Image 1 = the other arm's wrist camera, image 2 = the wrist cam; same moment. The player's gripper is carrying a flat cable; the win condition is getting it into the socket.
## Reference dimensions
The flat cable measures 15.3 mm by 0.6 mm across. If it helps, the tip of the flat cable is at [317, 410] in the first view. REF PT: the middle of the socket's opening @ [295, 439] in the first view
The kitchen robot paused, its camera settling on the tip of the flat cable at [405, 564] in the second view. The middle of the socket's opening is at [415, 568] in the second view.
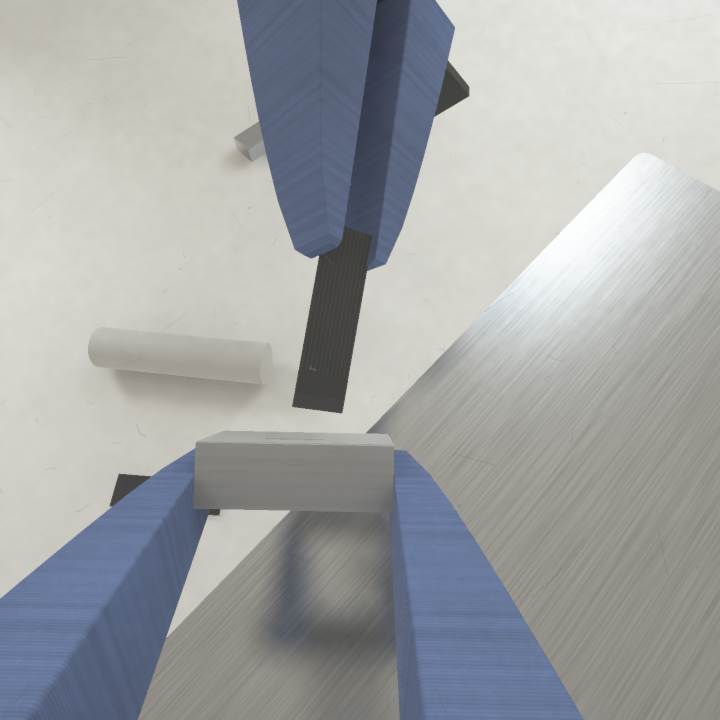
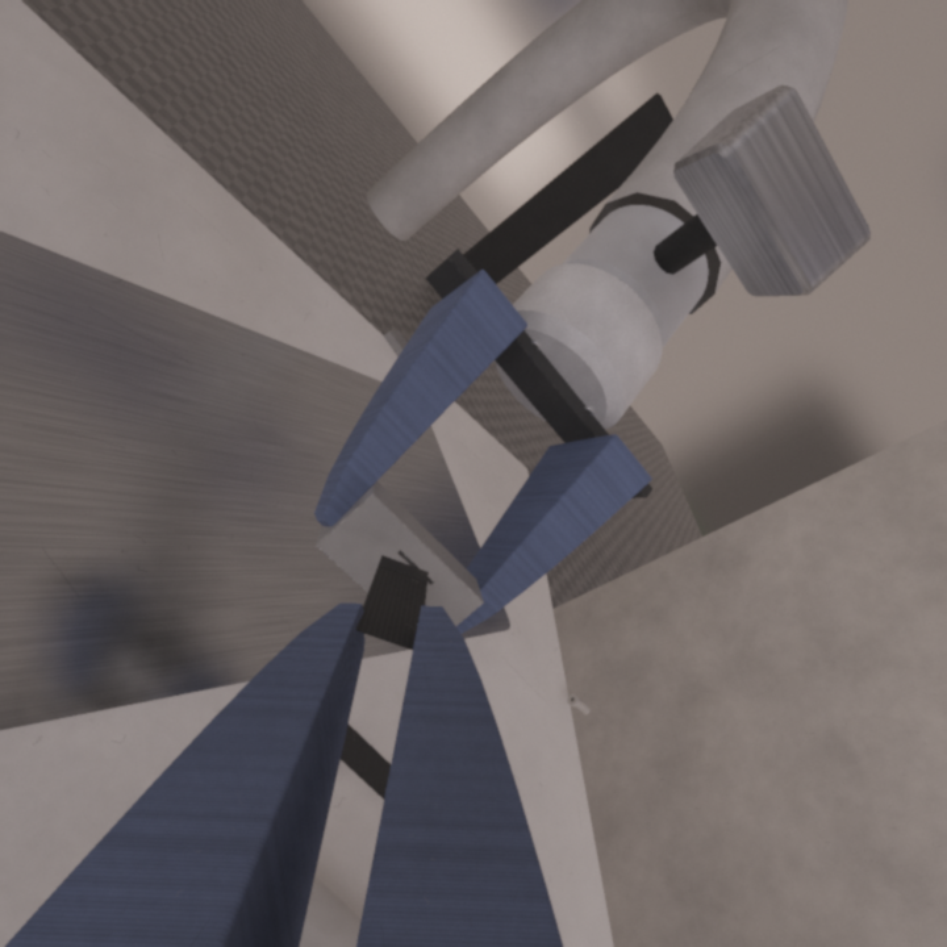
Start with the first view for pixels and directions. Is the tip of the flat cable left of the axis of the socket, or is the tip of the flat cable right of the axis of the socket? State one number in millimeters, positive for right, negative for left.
6.2

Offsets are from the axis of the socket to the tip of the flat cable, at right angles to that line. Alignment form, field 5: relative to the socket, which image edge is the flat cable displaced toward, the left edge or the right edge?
Right edge

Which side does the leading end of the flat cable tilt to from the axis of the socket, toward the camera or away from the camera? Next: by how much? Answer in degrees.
away, 1°

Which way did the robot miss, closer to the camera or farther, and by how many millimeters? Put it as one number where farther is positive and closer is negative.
-1.6 mm

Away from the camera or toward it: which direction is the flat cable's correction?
Away from the camera.

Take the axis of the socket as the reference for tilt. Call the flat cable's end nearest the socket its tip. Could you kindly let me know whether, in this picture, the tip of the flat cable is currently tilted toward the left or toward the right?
The tip is tilted toward the left.

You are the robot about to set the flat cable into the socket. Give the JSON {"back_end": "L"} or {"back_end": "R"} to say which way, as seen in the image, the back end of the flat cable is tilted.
{"back_end": "R"}

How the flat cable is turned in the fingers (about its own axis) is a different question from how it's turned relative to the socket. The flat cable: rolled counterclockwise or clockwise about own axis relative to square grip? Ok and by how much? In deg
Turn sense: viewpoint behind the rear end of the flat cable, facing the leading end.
clockwise, 20°

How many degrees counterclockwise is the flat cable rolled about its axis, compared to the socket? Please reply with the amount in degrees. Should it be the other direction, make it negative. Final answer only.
27

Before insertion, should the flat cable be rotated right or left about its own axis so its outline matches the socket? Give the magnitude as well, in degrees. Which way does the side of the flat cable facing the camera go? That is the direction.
left, 27°
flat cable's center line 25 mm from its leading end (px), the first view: [333, 323]
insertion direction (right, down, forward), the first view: [-0.02, 1.00, -0.04]
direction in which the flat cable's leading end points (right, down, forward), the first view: [-0.17, 0.98, -0.04]
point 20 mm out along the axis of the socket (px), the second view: [419, 597]
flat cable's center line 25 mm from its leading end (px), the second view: [398, 594]
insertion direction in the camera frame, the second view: [-0.14, -0.27, 0.95]
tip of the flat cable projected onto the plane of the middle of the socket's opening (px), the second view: [404, 553]
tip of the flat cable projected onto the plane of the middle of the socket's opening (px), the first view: [317, 439]
